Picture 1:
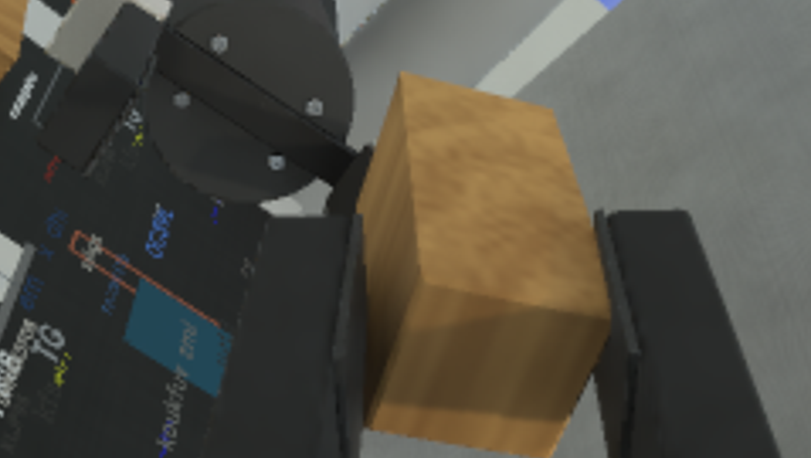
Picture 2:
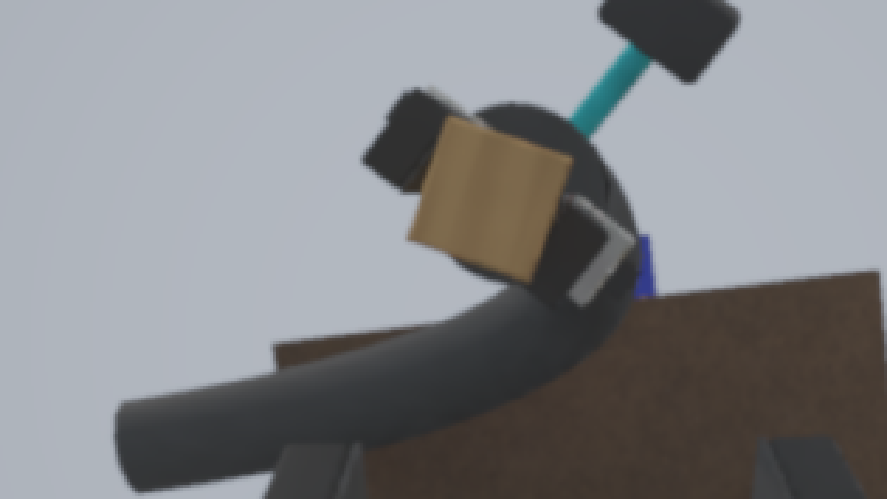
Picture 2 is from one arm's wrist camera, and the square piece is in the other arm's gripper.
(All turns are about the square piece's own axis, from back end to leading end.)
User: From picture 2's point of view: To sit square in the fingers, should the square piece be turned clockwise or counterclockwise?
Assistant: clockwise
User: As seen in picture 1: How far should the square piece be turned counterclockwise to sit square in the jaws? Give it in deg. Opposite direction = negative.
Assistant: 18
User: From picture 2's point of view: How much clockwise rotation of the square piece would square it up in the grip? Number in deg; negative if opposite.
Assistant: 18
